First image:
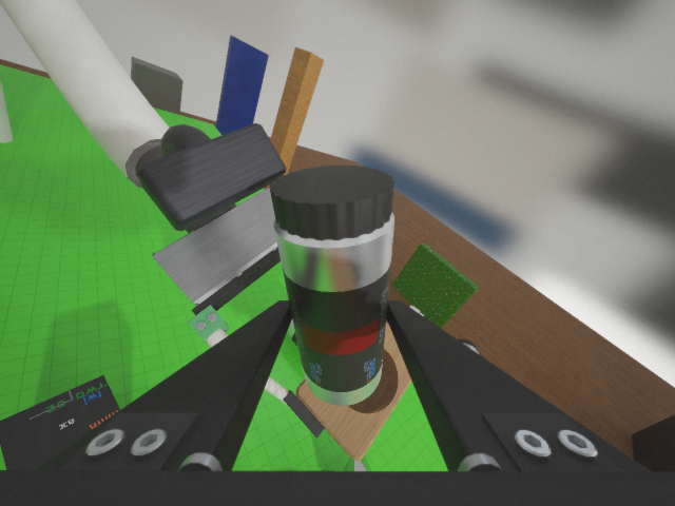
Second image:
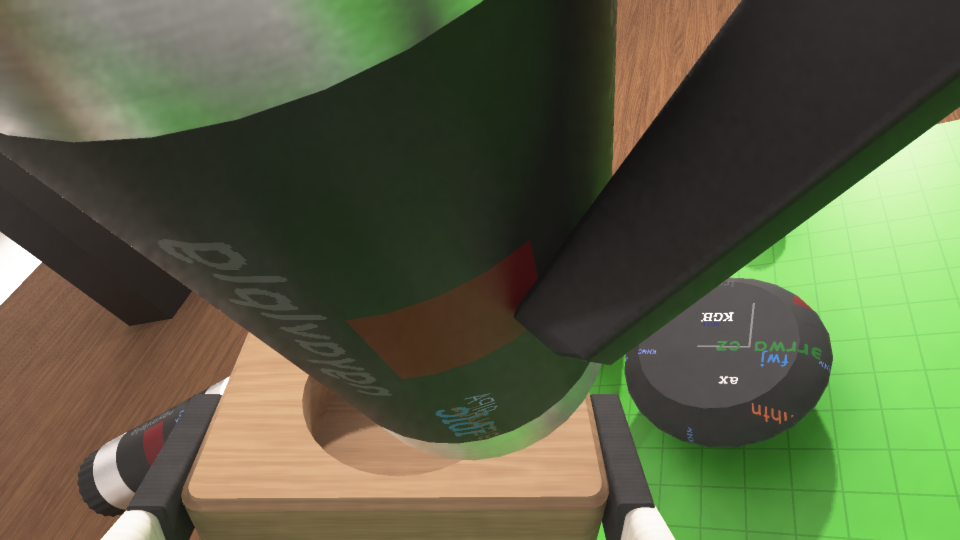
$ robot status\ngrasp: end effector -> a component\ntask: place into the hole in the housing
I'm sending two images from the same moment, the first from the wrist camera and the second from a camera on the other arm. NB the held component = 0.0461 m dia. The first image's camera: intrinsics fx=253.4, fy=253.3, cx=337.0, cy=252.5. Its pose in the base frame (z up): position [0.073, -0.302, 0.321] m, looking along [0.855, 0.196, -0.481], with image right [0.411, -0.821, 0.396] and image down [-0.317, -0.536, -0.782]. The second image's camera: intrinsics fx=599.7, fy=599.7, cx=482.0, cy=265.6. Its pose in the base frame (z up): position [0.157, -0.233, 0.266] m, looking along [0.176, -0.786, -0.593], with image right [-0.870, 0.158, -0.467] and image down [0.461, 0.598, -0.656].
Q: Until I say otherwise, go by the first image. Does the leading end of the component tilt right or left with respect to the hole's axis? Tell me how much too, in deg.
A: Right, 10°

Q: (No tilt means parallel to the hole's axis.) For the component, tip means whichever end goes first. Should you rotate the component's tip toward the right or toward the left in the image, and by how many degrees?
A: Toward the left, 10°

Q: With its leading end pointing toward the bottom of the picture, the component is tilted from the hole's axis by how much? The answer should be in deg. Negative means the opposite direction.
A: 25

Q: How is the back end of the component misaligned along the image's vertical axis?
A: Tilted up

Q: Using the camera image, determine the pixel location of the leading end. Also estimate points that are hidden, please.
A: [342, 367]

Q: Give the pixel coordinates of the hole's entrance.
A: [366, 374]

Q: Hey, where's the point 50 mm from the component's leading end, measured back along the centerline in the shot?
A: [339, 307]

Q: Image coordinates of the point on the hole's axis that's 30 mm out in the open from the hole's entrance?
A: [377, 368]

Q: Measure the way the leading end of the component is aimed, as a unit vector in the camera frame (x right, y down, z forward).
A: [0.05, 0.84, 0.54]

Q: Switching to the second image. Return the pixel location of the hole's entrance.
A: [407, 386]

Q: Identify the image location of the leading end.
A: [475, 329]

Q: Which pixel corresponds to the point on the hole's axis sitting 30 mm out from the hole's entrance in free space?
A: [400, 286]

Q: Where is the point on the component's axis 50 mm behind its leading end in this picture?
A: [391, 154]

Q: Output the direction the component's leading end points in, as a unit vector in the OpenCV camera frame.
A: [0.17, 0.46, 0.87]

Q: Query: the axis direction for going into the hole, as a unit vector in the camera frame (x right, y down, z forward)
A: [-0.02, 0.80, 0.60]

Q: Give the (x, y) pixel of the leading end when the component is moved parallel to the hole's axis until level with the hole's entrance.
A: [473, 446]

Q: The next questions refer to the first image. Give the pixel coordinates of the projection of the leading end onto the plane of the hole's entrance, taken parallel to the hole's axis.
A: [335, 374]

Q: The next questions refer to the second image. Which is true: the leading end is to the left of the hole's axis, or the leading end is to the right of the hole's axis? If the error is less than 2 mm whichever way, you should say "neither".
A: Right

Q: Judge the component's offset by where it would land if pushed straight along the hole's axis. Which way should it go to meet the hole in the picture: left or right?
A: Left
